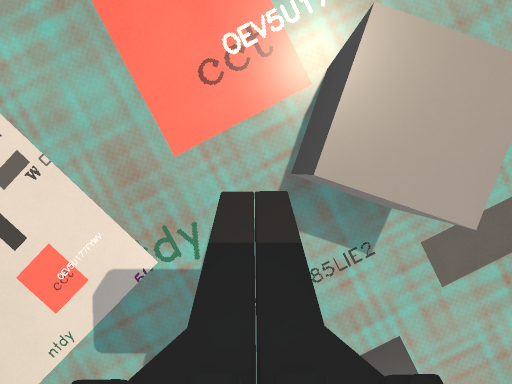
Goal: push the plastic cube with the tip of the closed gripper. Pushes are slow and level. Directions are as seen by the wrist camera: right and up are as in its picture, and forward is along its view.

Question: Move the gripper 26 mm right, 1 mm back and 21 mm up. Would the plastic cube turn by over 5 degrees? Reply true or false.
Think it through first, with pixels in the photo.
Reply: The push goes from [254, 223] to [349, 150].
In the photo, it goes mostly right.
The center of mass is at [385, 131]. Projected to the push's height, it's at [407, 125].
The push's line passes above the center of mass.
Pushing right, above the center of mass, turns it clockwise.
Answer: true
